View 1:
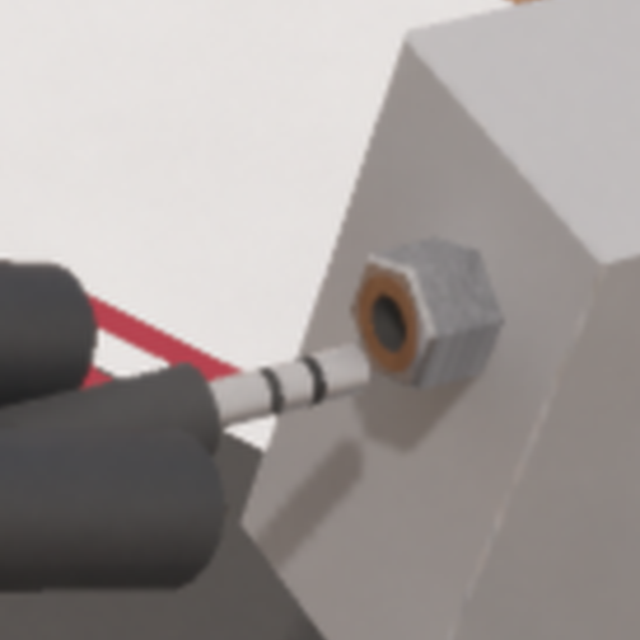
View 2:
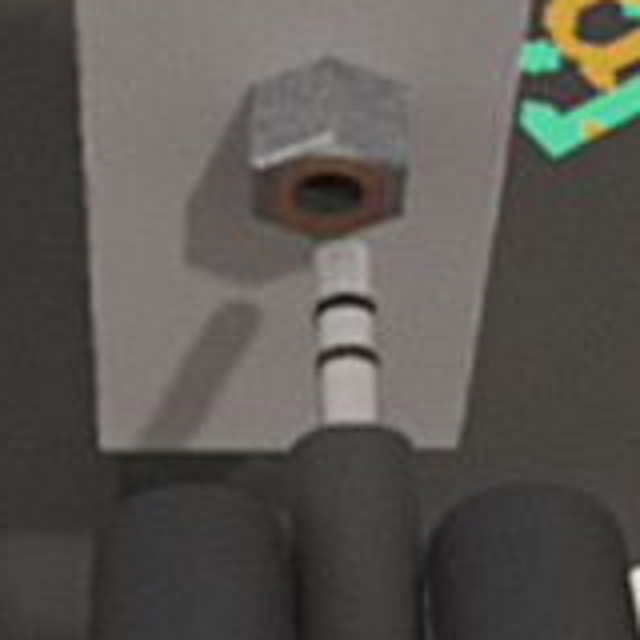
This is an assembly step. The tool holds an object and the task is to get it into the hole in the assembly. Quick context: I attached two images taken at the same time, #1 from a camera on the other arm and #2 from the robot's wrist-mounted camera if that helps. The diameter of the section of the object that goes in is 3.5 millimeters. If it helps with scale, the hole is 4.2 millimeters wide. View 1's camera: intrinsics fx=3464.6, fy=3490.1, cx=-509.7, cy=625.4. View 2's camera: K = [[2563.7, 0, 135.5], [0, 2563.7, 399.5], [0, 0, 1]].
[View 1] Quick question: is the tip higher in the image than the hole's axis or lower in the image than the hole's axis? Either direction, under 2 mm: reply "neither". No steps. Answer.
lower

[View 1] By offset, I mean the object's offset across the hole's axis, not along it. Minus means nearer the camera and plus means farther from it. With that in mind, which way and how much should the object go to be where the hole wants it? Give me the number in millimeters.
-1.7 mm

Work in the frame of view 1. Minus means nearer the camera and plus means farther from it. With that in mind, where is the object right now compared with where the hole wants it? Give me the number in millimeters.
+1.7 mm

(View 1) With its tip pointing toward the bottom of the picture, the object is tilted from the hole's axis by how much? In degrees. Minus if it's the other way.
0
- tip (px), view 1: [361, 367]
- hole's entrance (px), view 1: [389, 323]
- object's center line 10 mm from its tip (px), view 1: [241, 398]
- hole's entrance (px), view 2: [328, 193]
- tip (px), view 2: [342, 251]
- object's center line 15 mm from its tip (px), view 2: [352, 471]
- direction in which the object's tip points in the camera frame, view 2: [0.01, -0.84, 0.55]
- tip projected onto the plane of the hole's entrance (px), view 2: [341, 224]
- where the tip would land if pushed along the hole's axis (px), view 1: [385, 361]

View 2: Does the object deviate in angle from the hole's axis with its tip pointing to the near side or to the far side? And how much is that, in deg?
0°
